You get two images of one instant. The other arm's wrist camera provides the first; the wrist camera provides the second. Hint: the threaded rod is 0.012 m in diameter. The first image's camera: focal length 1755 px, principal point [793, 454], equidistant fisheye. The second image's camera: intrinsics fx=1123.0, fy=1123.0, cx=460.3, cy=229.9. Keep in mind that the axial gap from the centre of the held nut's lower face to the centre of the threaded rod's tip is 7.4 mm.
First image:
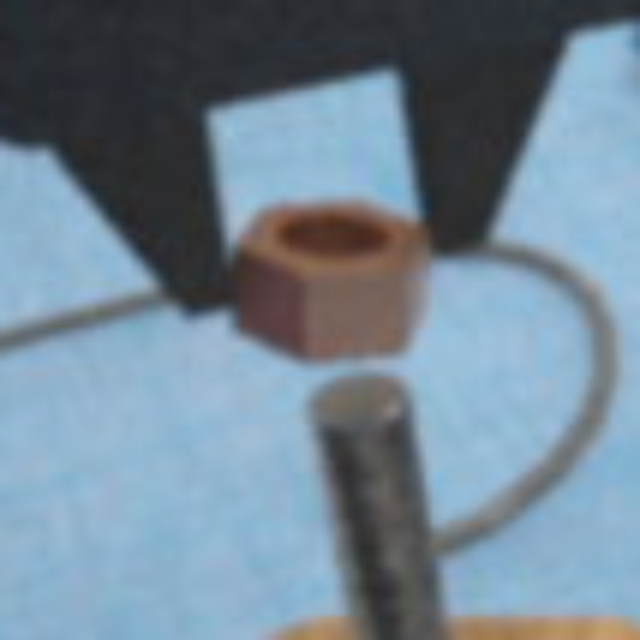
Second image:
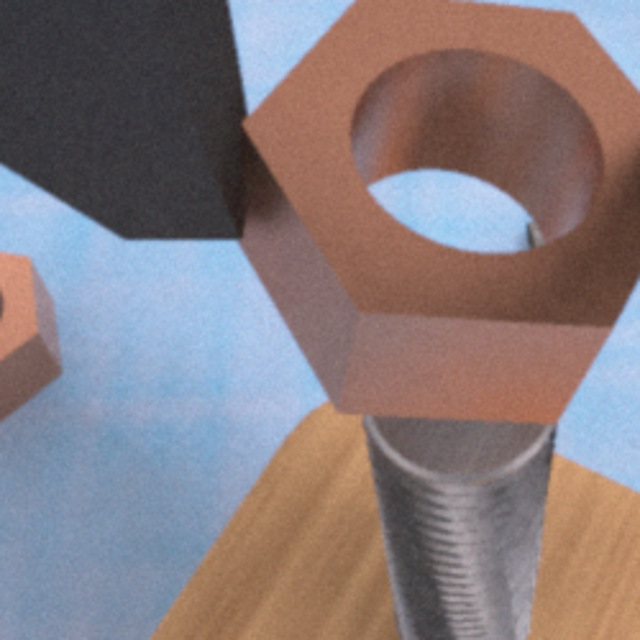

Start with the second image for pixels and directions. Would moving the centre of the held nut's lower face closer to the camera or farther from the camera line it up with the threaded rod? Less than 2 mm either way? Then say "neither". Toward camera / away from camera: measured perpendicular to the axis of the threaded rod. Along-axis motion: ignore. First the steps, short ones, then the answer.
The second image: leading end at [443, 259], threaded rod at [460, 388]
The first image: leading end at [330, 322], threaded rod at [357, 395]
Let g be the gap along the axis, d the offset away from the second image's camera, and s the offset to the right in the second image
s ≈ -0.9 mm
In the second image it looks 7.0 mm out along the axis: 0.47 g + 0.88 d + 0.01 s = 7.0
In the first image it looks 8.3 mm out along the axis: 0.87 g + 0.48 d + 0.1 s = 8.3
Solving: g = 7.4 mm, d = 4.0 mm
Final answer: closer

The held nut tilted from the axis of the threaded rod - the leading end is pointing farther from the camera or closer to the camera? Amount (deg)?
farther, 2 degrees

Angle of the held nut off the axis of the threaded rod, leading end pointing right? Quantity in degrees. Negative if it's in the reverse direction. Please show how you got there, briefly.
Leading end at [443, 259]
10 mm back along its center line: [478, 146]
If it were straight, that would be at [439, 140]
The difference has a component of 38.7 px right
At about 20.99 px/mm, that's 38.7 / 20.99 = 1.8 mm
Its back end leans asin(1.8 / 10) = 10° that way, so its leading end points left
Final answer: -10
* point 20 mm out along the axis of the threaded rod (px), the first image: [330, 228]
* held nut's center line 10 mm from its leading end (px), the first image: [333, 237]
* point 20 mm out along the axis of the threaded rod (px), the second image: [458, 169]
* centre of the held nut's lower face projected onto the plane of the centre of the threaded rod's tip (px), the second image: [445, 330]
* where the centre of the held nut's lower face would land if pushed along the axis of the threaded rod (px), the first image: [340, 382]

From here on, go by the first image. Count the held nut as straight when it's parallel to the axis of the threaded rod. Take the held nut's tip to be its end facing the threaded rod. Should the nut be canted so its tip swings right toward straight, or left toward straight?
Right

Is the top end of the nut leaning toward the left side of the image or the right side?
Right side

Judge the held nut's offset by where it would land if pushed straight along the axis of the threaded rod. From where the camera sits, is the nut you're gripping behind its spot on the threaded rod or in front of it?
Behind
